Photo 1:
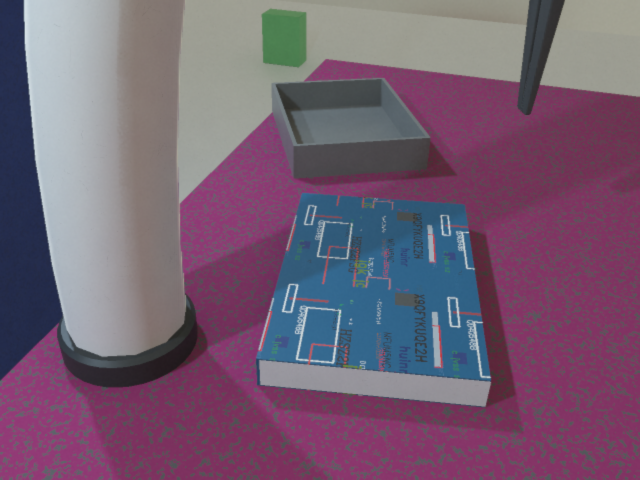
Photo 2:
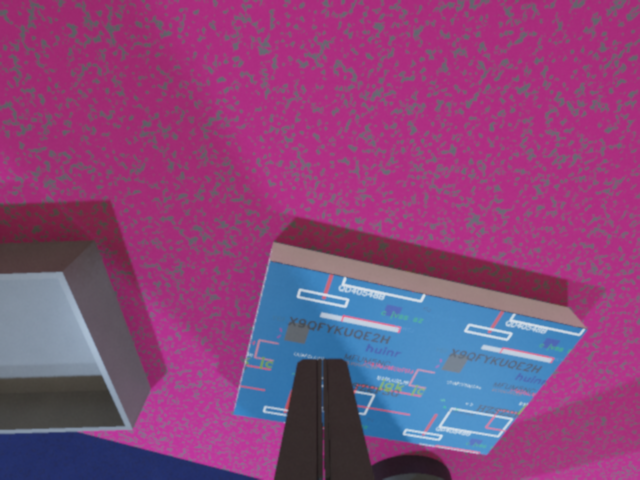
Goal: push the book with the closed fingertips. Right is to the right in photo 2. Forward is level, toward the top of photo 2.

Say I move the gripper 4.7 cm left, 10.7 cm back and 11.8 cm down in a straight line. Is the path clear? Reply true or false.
false
